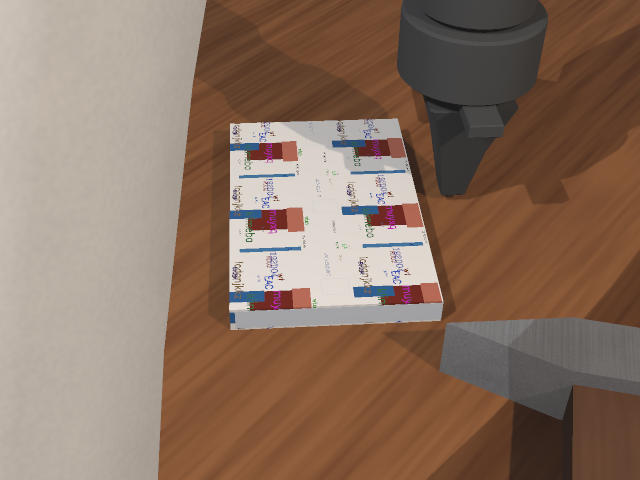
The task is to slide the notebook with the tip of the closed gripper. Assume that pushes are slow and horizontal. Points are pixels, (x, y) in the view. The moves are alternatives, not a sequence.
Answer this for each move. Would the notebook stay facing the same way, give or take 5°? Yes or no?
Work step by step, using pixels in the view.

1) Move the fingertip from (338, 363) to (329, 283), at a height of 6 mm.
Center of mass: (324, 211)
Looking along the push, its line passes 1 mm left of the center of mass.
That leaves almost no lever to turn it.
Answer: Yes

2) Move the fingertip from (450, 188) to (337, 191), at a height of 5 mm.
Center of mass: (324, 211)
Looking along the push, its line passes 16 mm right of the center of mass.
Pushing on the right turns it counterclockwise.
Answer: No

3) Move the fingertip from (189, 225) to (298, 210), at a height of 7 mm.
Center of mass: (324, 211)
Looking along the push, its line passes 2 mm left of the center of mass.
That leaves almost no lever to turn it.
Answer: Yes

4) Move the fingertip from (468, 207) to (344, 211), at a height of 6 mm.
Center of mass: (324, 211)
The line of the push goes through the center of mass.
That leaves almost no lever to turn it.
Answer: Yes

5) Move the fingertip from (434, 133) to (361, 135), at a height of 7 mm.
Center of mass: (324, 211)
Looking along the push, its line passes 60 mm right of the center of mass.
Pushing on the right turns it counterclockwise.
Answer: No
